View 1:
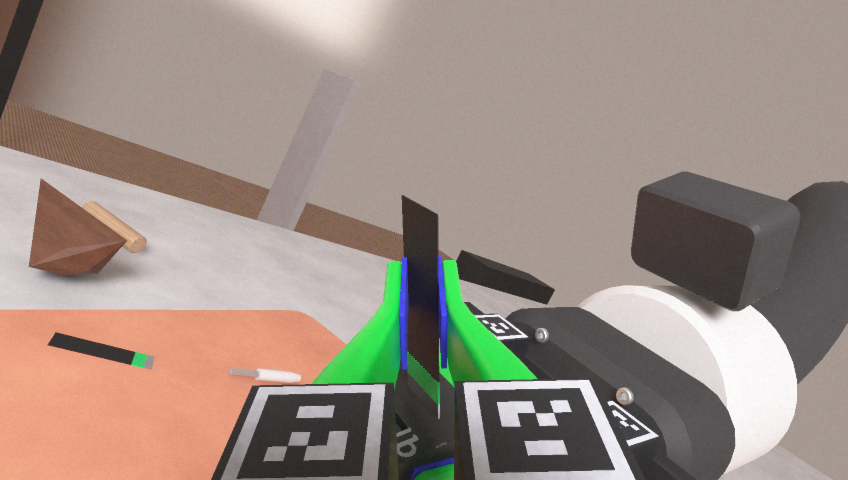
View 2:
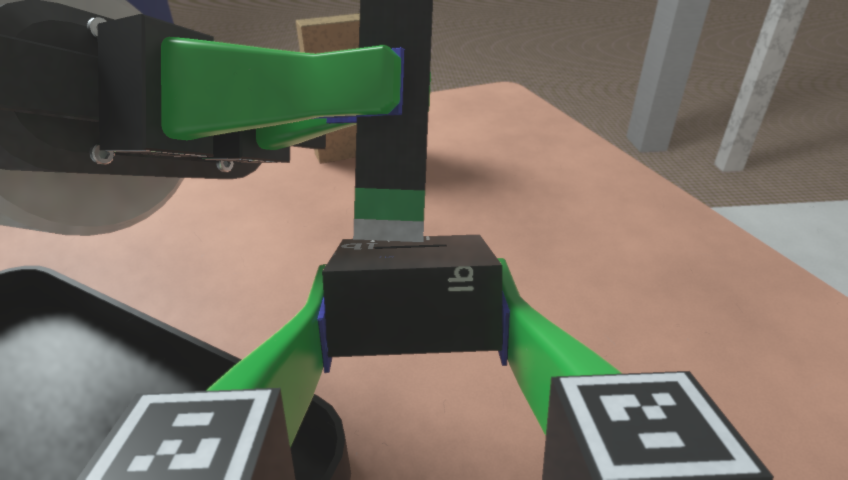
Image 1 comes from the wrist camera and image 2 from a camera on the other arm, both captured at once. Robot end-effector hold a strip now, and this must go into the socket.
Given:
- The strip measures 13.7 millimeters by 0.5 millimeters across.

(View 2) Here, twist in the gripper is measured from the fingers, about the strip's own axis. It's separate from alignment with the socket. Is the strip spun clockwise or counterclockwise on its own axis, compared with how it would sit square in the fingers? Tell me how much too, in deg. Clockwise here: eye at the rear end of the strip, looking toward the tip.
Counterclockwise, 30°
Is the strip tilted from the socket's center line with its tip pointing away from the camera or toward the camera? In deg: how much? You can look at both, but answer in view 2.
Toward, 6°
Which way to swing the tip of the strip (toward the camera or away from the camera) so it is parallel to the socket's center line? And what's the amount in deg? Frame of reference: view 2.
Away, 6°
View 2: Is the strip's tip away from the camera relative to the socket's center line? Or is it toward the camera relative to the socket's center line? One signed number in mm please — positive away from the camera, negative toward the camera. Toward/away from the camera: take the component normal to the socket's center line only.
-6.4
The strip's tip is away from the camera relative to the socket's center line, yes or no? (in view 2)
No
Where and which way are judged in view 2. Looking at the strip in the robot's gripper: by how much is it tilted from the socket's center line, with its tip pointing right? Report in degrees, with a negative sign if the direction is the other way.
-4
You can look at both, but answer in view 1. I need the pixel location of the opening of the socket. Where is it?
(389, 407)
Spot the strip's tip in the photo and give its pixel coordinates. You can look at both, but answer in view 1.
(423, 401)
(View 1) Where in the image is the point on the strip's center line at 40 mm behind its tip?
(419, 244)
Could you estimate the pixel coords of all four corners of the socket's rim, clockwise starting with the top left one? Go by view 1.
(371, 389), (377, 387), (408, 427), (402, 429)
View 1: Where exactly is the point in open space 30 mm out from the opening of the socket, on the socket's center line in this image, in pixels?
(400, 297)
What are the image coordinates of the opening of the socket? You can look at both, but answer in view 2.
(409, 246)
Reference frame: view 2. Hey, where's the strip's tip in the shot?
(388, 240)
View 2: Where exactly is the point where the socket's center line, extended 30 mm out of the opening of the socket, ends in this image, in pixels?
(404, 98)
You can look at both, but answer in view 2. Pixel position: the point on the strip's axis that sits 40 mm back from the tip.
(395, 29)
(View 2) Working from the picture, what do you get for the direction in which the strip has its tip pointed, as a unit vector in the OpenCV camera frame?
[-0.04, 0.99, 0.09]
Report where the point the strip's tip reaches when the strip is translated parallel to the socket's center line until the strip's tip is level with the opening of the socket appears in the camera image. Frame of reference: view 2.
(388, 254)
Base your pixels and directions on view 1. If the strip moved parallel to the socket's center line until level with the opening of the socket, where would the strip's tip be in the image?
(422, 410)
